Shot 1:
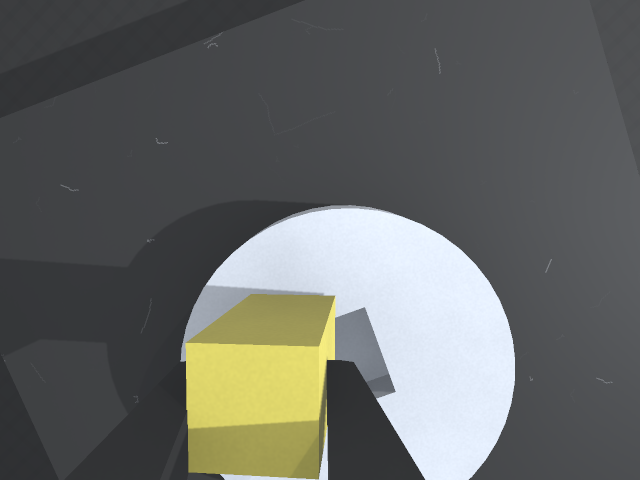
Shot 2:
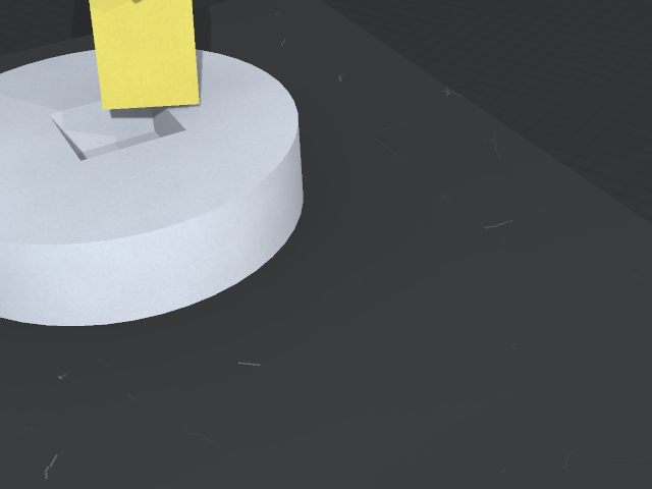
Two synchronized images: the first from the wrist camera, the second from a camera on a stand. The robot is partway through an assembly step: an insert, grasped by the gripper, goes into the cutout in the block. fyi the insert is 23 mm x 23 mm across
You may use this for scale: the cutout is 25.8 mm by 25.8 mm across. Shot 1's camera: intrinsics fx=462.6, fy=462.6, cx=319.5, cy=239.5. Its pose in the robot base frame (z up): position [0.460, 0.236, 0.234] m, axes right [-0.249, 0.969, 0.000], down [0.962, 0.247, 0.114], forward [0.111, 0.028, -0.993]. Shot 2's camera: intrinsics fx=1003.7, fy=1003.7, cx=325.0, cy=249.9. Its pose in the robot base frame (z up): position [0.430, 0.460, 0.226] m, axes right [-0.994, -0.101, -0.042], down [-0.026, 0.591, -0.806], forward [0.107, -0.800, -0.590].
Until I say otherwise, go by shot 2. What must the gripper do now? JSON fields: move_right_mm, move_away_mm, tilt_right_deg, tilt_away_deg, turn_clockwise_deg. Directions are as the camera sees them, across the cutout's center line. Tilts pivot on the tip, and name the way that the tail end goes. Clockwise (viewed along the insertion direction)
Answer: {"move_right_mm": -9.8, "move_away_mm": -11.2, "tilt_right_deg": -3, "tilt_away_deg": -5, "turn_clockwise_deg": -20}

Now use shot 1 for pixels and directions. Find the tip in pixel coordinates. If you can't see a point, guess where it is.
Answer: [292, 336]

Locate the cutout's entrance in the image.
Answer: [336, 365]

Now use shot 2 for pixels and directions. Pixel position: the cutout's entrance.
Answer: [116, 122]

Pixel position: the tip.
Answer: [151, 89]

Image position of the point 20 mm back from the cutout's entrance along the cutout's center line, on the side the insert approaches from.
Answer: [101, 45]

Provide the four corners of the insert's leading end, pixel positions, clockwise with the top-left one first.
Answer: [106, 75], [195, 70], [199, 103], [102, 109]

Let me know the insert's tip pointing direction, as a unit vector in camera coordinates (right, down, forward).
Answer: [0.00, 0.86, 0.51]

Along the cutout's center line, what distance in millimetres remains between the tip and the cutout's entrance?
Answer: 1.8 mm

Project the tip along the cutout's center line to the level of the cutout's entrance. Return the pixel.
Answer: [152, 95]

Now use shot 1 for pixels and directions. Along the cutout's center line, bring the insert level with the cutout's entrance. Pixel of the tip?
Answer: [293, 334]
